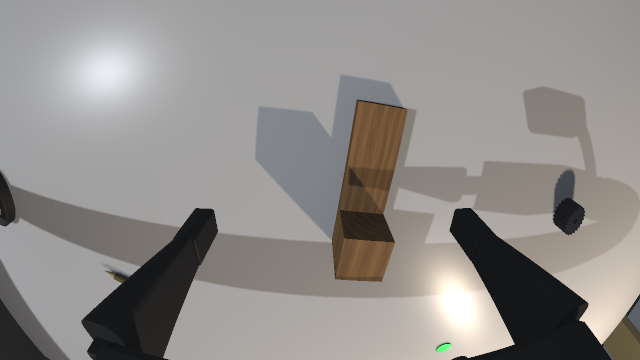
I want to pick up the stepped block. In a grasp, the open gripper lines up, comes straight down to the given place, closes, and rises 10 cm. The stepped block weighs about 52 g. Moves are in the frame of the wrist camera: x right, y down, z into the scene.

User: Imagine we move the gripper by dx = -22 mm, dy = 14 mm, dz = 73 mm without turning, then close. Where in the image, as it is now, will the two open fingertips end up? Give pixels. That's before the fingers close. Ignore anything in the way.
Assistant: (225, 224) and (376, 226)

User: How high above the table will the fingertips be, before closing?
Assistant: 27 mm

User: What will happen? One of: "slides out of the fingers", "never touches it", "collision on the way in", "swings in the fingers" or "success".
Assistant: collision on the way in
